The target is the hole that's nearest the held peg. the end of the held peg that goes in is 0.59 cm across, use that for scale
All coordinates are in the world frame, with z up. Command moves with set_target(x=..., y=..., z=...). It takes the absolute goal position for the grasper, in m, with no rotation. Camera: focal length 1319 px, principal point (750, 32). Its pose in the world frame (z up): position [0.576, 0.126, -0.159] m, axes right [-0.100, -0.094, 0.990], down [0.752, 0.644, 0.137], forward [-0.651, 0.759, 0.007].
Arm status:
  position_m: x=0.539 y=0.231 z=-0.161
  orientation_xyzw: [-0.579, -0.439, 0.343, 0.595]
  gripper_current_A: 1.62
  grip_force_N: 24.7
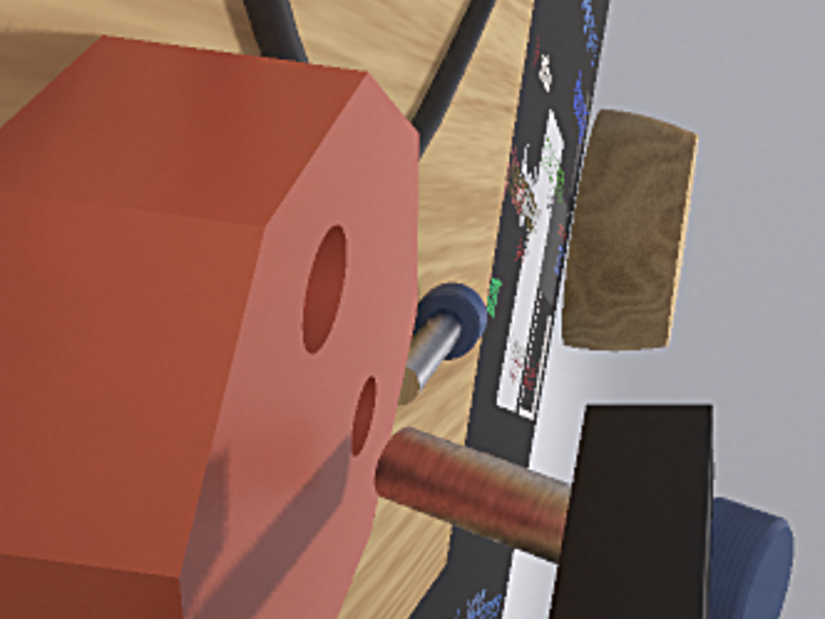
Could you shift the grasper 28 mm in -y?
set_target(x=0.539, y=0.203, z=-0.161)

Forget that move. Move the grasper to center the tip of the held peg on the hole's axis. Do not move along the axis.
set_target(x=0.536, y=0.230, z=-0.161)
